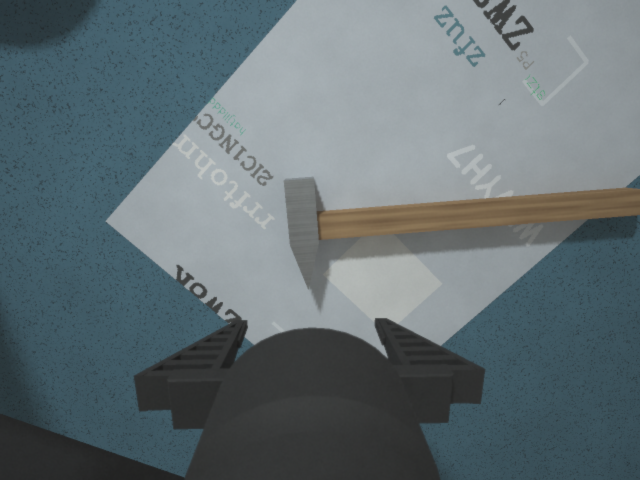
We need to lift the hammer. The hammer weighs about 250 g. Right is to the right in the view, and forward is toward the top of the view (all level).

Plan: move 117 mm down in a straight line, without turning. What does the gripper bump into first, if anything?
The table
